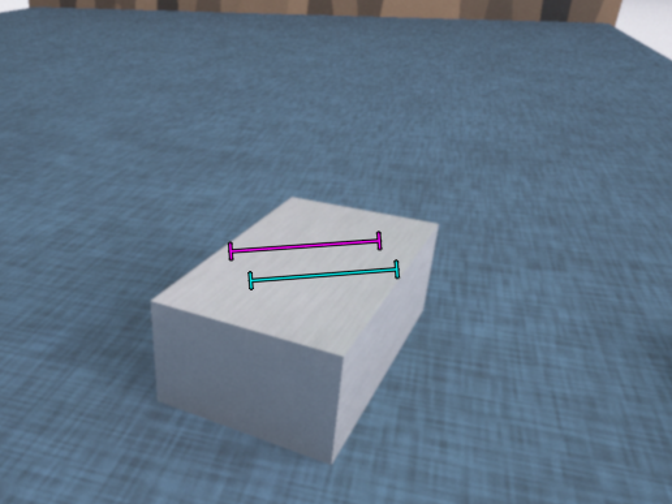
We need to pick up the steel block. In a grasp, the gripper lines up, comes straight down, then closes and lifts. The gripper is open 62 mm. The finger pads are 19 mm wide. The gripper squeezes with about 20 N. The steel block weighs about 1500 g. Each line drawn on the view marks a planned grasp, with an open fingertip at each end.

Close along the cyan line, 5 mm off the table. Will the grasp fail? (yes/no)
yes
